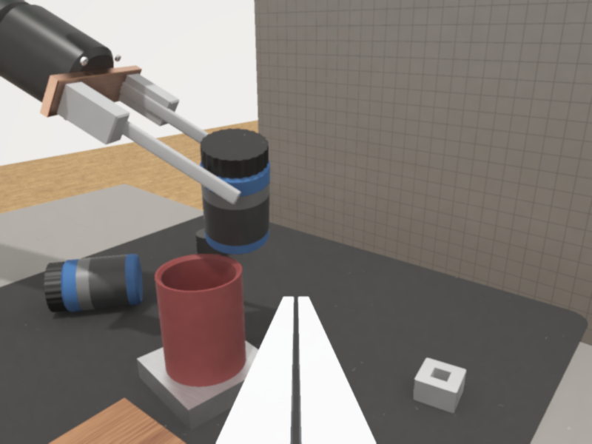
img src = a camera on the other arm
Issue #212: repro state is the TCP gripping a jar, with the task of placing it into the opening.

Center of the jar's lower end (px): [237, 235]
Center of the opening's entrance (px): [198, 271]
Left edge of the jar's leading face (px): [208, 237]
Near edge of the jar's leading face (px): [239, 254]
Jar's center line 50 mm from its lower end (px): [235, 172]
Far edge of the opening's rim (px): [199, 256]
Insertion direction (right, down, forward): [0.01, 0.93, 0.35]
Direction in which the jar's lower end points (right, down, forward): [-0.05, 0.80, 0.60]
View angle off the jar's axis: 52°
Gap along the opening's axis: 8 mm
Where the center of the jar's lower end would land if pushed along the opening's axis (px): [237, 246]
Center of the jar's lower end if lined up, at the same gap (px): [198, 259]
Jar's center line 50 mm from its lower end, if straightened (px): [233, 163]
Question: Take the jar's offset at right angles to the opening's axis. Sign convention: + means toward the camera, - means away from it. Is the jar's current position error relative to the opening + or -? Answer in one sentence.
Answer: The error is -.
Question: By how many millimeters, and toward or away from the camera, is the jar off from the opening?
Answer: 34 mm away from the camera.
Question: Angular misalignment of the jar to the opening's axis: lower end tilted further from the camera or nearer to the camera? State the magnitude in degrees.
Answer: Further, 16°
